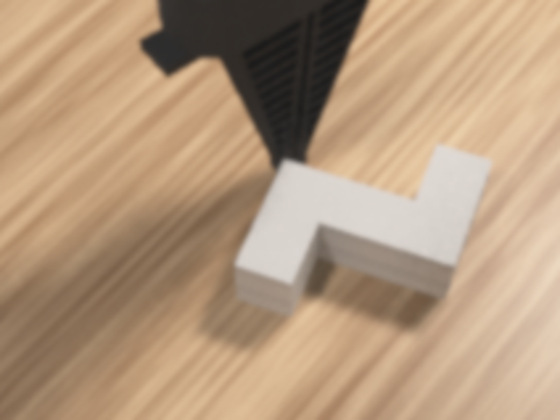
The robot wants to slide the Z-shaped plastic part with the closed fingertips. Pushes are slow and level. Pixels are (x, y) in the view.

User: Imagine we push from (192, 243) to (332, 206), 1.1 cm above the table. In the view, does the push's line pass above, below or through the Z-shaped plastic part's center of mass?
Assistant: Above it

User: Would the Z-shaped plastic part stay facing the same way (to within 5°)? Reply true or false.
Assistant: false
